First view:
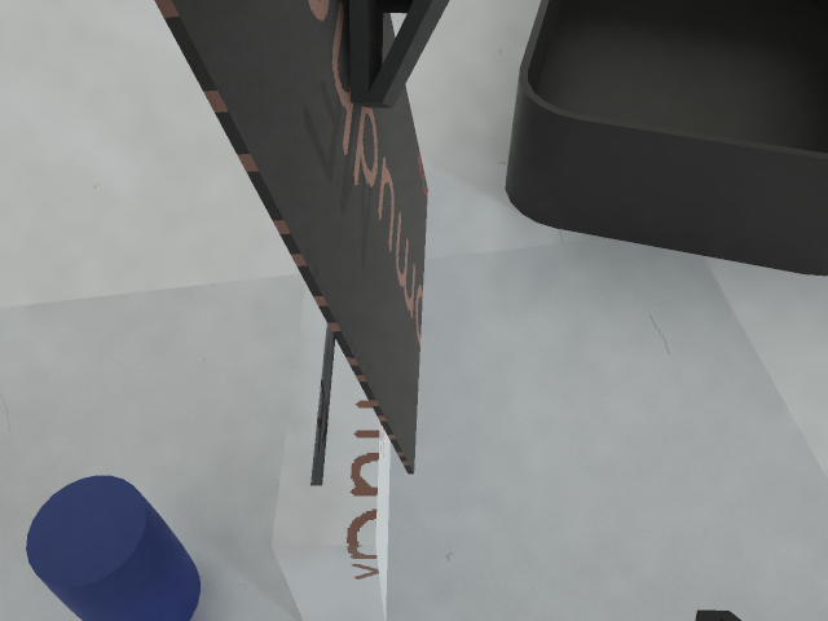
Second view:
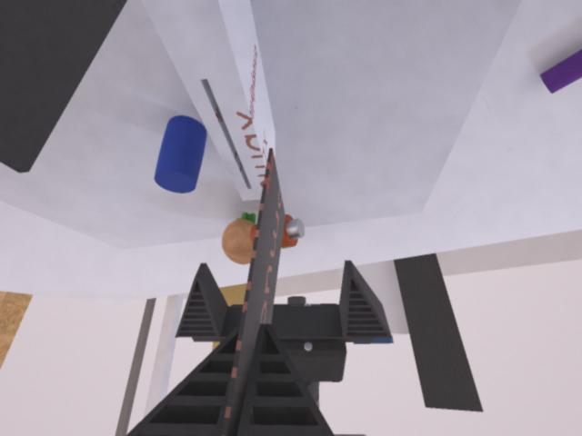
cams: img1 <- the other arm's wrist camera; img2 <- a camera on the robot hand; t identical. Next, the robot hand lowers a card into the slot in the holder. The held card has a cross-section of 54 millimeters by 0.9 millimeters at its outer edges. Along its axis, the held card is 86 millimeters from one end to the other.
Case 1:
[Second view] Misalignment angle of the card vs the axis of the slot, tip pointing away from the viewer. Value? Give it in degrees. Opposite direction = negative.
-11
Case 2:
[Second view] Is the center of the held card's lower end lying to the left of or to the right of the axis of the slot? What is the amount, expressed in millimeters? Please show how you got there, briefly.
Tip at (279, 190), slot at (232, 148)
Gap along the axis ≈ 17.0 mm
Pushed straight in, it lands at (279, 154)
Its miss has a component of 47.1 px to the right
Scale that way ≈ 2.63 px/mm
Offset = 47.1 / 2.63 = 17.9 mm
Answer: Right, 17.9 mm
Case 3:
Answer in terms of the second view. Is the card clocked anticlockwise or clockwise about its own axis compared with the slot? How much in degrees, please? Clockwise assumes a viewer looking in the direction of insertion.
Clockwise, 3 degrees
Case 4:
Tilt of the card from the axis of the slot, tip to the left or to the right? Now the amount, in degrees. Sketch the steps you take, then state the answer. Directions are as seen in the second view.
Tip at (279, 190)
30 mm back along its center line: (267, 275)
If it were straight, that would be at (279, 273)
The difference has a component of 10.3 px to the left
At about 3.18 px/mm, that's 10.3 / 3.18 = 3.2 mm
Its rear end leans asin(3.2 / 30) = 6° that way, so its tip points to the right
Answer: Right, 6 degrees
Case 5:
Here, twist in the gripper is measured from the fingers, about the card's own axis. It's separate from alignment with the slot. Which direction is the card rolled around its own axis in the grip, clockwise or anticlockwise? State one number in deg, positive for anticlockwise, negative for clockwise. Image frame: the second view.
1
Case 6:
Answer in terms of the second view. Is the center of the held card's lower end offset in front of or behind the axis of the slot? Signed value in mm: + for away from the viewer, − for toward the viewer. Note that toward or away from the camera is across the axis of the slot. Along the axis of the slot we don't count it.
0.8
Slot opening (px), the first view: (329, 350)
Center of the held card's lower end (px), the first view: (419, 316)
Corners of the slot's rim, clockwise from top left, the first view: (334, 247), (343, 247), (322, 483), (310, 483)
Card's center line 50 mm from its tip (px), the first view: (351, 91)
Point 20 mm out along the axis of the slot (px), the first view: (317, 281)
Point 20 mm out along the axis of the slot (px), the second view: (227, 193)
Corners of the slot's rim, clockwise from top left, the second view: (200, 81), (207, 80), (251, 188), (247, 188)
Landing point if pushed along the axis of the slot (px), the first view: (419, 373)
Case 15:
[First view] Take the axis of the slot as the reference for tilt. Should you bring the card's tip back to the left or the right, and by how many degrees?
The left, 10°
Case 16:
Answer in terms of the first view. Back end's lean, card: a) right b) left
b
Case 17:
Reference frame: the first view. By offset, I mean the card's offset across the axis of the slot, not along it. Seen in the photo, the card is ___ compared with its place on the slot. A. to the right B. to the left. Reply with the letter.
A
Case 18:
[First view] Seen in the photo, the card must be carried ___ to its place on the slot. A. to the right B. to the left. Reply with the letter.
B
